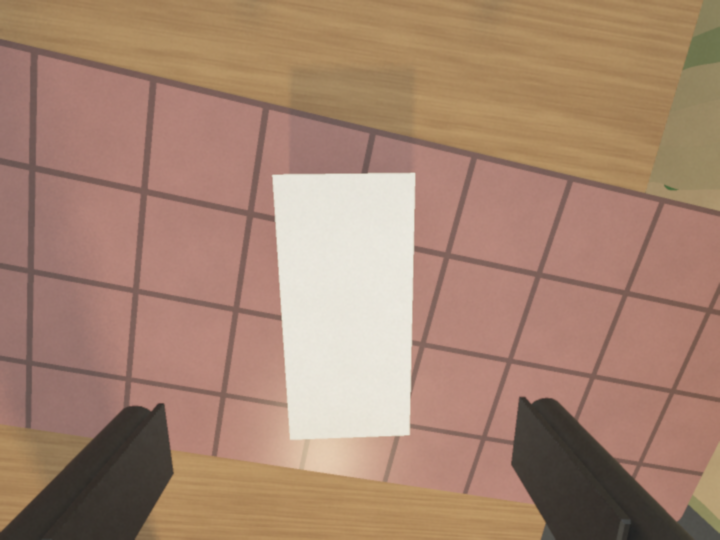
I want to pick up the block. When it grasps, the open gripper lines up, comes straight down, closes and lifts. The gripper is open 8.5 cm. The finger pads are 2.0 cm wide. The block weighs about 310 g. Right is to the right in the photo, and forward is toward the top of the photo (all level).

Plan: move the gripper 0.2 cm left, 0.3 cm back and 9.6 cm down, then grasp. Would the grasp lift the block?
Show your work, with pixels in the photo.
Open fingertips: (257, 313) and (424, 312)
Their height above the table: 2.7 cm
Way in: clear.
The fingers overlap it by 1.9 cm from their tips.
Width at the pads: 5.9 cm
Once gripped, the pads press on it head-on.
Weight: about 310 g
Center of mass: (347, 301), 0.5 cm horizontally from the middle of where it's gripped
The pads can hold that.
Answer: Yes.

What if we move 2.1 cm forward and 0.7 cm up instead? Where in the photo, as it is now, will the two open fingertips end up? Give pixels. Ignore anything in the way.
(142, 374) and (538, 368)

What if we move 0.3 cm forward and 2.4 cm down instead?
(206, 376) and (479, 371)

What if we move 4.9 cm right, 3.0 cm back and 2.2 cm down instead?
(365, 467) and (617, 460)
